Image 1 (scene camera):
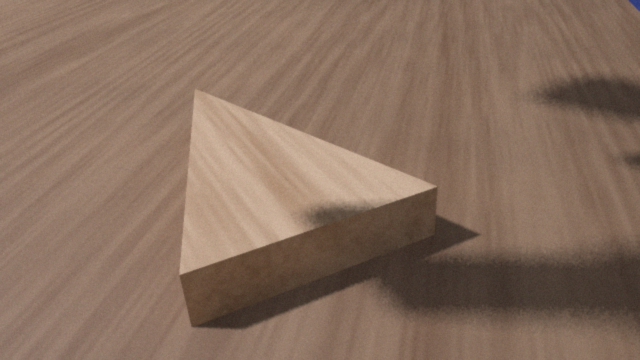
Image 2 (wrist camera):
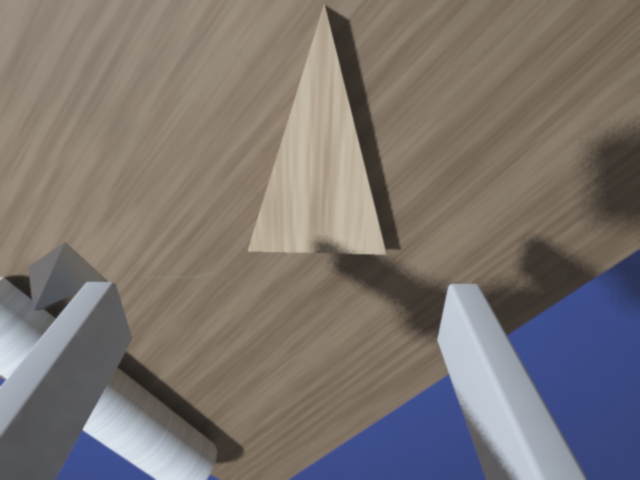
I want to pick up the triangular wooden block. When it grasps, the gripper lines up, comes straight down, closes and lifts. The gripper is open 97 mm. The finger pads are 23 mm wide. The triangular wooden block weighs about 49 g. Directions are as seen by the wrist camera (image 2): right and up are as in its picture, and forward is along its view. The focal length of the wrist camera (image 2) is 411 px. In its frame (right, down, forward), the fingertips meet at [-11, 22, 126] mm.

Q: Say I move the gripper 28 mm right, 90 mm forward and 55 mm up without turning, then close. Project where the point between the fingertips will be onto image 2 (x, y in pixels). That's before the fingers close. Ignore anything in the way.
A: [351, 177]

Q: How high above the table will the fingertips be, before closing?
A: 9 mm

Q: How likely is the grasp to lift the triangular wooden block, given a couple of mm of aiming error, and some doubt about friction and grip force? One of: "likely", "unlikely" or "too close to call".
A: likely

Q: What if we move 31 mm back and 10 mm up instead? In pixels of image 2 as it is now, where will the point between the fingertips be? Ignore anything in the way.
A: [272, 296]

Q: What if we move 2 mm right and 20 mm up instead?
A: [289, 246]
